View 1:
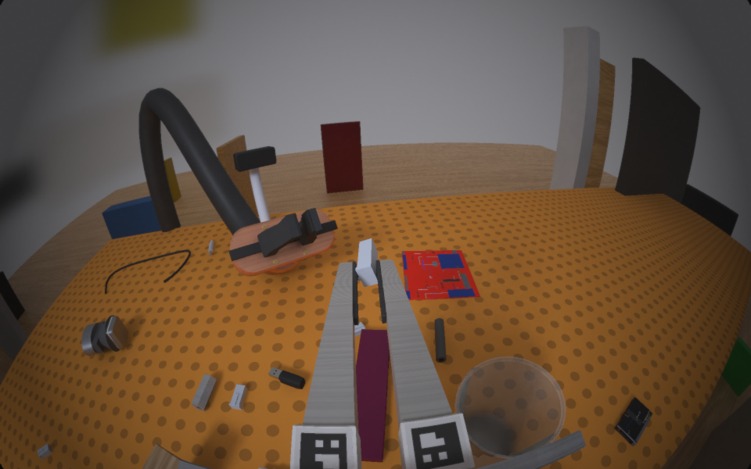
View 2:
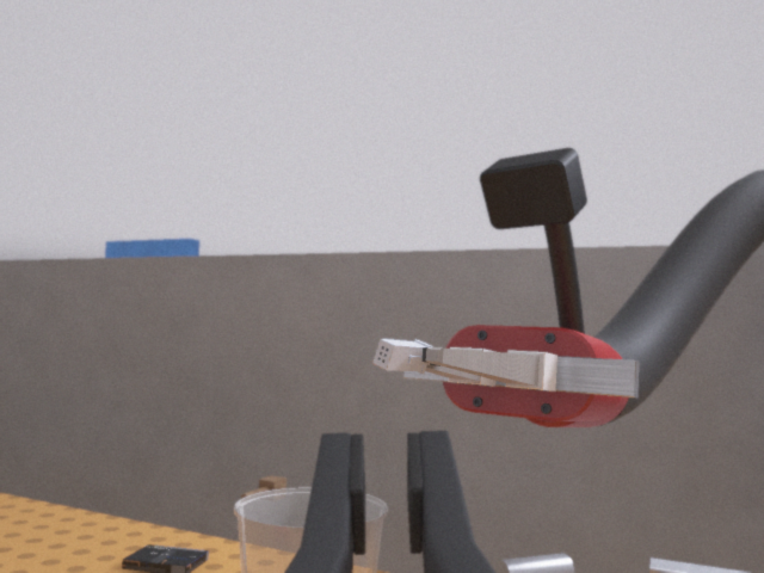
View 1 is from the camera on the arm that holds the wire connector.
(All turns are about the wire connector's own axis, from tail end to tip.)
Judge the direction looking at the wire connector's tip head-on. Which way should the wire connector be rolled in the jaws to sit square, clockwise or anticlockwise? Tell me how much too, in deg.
18° anticlockwise

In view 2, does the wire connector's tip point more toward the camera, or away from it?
toward

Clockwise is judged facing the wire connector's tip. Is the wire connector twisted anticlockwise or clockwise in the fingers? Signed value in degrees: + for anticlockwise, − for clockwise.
-18

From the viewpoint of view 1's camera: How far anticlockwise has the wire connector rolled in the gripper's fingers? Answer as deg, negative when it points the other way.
18
